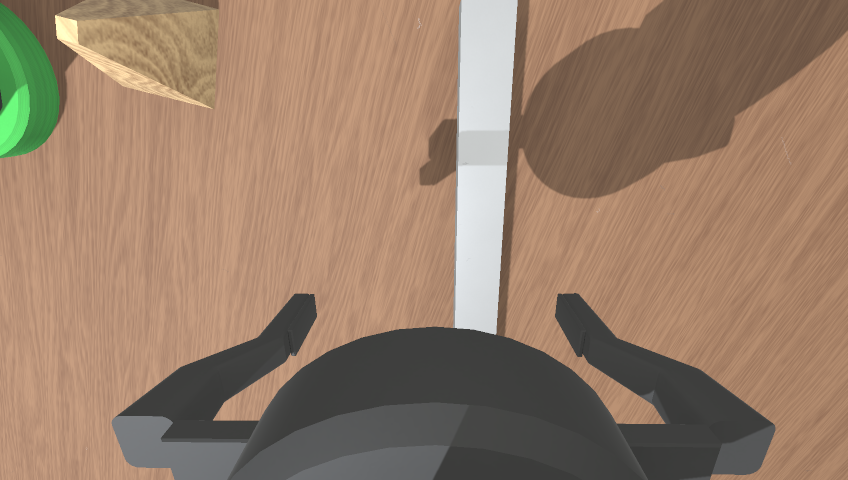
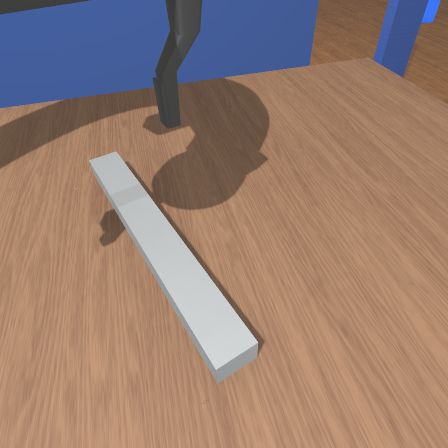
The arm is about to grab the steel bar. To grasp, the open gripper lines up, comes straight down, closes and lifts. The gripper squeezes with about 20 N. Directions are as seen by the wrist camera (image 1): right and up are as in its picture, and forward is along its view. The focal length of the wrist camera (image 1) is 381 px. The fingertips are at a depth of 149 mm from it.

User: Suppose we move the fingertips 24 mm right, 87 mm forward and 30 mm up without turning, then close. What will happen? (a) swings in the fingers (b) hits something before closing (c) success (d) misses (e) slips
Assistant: c

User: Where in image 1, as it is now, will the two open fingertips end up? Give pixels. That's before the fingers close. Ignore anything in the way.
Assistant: (393, 232) and (545, 231)

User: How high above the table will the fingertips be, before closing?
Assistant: 2 mm

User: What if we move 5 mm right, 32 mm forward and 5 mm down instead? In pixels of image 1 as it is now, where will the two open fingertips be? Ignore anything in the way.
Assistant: (344, 304) and (542, 304)

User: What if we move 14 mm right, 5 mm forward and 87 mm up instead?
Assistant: (352, 89) and (585, 86)

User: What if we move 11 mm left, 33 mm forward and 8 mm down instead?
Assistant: (312, 309) and (508, 309)

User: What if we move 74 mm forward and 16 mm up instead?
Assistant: (351, 256) and (511, 256)
